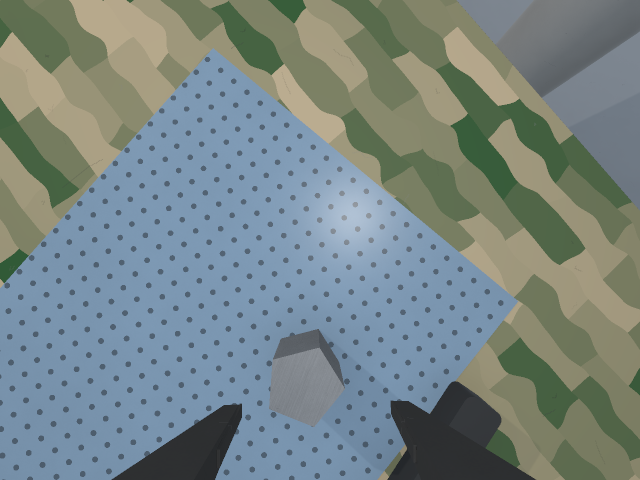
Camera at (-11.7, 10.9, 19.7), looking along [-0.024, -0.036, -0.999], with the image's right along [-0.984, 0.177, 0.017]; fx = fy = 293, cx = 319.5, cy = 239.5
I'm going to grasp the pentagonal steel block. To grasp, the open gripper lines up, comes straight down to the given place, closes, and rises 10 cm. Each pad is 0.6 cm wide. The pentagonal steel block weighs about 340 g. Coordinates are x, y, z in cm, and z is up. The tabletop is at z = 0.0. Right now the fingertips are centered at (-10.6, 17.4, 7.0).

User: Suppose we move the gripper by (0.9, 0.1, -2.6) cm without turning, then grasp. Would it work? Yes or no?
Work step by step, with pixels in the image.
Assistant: Open fingertips: (237, 387) and (361, 385)
Their height above the table: 4.4 cm
Way in: clear.
Between the pads: nothing. They close 0.6 cm short of it.
Answer: No

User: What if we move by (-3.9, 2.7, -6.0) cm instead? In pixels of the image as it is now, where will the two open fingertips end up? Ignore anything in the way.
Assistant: (334, 389) and (434, 387)

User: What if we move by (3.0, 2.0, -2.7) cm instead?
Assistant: (203, 431) and (326, 428)

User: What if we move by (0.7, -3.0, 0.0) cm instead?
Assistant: (215, 342) and (362, 339)
